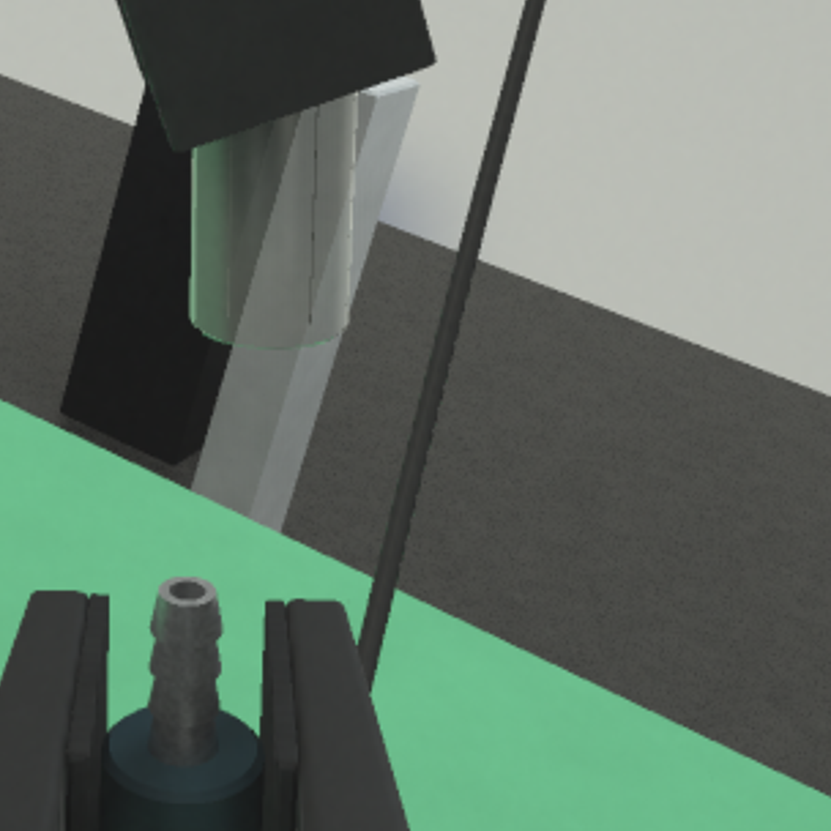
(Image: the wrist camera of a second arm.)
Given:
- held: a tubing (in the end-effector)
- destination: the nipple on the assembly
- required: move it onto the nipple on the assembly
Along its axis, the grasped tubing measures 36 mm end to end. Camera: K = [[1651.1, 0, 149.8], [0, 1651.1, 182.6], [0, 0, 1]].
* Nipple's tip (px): [187, 590]
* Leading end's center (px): [269, 321]
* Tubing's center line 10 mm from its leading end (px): [272, 181]
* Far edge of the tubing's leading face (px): [268, 294]
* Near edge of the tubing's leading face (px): [269, 351]
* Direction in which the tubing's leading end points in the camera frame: [0.00, 0.96, 0.28]
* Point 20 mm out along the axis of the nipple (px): [195, 327]
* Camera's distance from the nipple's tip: 12.1 cm
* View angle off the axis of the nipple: 60°
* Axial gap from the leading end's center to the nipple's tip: 20 mm
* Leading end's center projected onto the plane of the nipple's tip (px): [257, 586]
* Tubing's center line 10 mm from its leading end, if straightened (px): [274, 180]

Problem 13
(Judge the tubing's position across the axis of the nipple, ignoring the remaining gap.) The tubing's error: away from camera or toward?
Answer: Away from the camera.

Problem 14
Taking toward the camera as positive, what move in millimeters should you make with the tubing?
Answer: 1 mm
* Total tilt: 1°
